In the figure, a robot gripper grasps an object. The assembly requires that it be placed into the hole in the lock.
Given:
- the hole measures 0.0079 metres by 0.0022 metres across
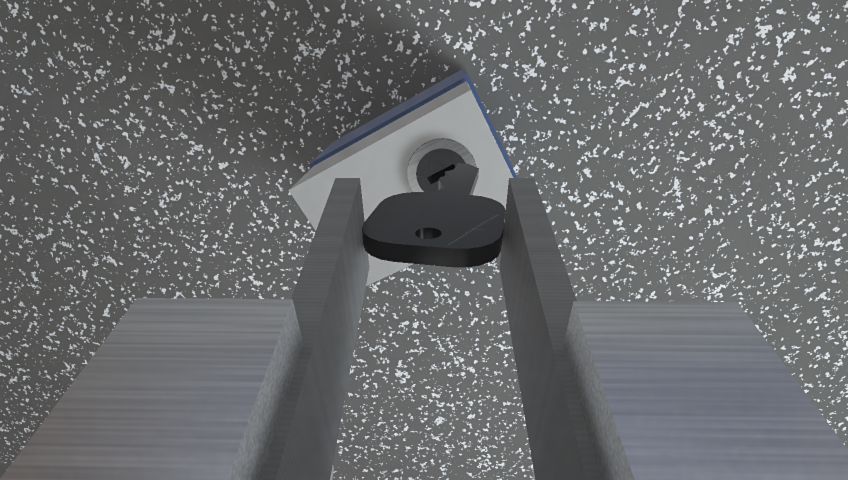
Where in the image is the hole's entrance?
[442, 174]
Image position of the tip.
[462, 167]
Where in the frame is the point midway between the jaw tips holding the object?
[434, 222]
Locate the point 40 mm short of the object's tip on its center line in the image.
[425, 248]
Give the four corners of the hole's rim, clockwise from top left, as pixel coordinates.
[426, 177], [453, 163], [457, 171], [430, 184]
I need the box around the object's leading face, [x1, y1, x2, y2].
[457, 163, 468, 172]
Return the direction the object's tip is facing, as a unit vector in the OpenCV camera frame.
[0.21, -0.43, 0.88]
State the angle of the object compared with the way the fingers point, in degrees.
14.5 deg
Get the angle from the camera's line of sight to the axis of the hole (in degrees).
15.4 deg
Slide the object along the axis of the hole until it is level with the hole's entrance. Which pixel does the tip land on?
[460, 149]
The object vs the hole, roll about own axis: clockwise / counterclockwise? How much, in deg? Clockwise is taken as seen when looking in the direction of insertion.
clockwise, 28.1 deg
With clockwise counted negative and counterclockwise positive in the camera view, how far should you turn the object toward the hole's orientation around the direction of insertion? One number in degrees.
+28.1°
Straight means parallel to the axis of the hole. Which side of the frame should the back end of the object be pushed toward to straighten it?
Right
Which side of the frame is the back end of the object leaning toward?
Left
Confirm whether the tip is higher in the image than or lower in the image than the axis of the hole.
higher
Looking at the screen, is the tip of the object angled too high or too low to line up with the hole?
Too high
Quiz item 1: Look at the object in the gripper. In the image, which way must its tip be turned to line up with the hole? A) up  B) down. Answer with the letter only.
B
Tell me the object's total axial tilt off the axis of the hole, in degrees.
9.7 deg
